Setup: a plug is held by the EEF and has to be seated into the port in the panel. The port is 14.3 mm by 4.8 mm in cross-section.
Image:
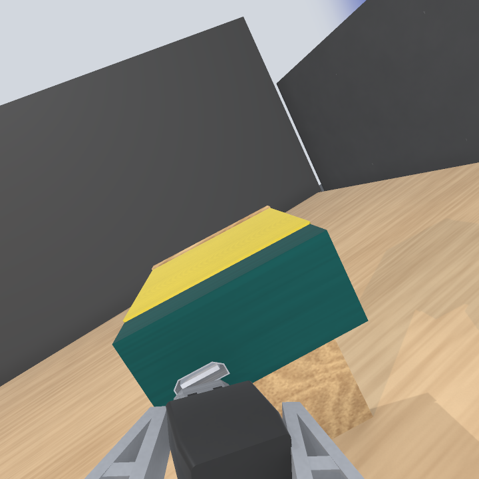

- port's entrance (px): (200, 378)
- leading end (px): (201, 392)
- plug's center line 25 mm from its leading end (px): (237, 459)
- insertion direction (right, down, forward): [-0.11, -0.18, 0.98]
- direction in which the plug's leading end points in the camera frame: [-0.35, -0.02, 0.94]
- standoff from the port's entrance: 4.7 mm
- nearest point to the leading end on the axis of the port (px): (199, 390)
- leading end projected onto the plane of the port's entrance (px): (201, 381)
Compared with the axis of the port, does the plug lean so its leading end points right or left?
left
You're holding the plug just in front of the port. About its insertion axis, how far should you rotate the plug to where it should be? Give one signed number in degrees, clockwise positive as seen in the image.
-25°
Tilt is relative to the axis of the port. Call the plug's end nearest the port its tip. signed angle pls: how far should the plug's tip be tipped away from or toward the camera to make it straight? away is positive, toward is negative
-9°
